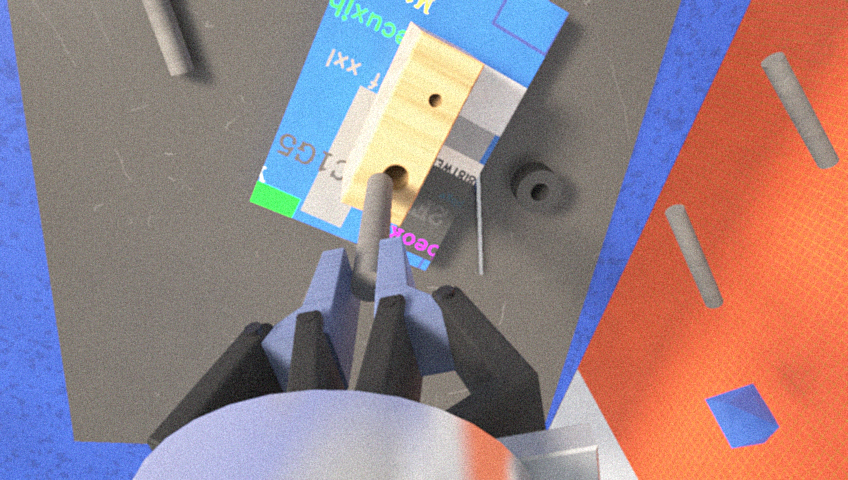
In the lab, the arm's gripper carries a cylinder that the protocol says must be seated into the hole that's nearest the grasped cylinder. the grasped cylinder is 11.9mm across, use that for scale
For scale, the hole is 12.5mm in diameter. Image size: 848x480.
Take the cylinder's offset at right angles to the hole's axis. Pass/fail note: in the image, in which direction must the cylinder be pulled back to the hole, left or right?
Right

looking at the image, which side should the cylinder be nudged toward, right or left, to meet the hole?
right

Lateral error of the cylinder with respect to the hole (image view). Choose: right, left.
Left

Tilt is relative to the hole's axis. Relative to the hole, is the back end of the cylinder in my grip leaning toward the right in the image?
No

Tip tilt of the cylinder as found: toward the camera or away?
As found, the tip is tilted 3° toward the camera.

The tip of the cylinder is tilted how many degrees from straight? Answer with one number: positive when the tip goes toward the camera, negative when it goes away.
+3°

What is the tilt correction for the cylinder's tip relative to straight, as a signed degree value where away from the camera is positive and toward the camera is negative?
+3°
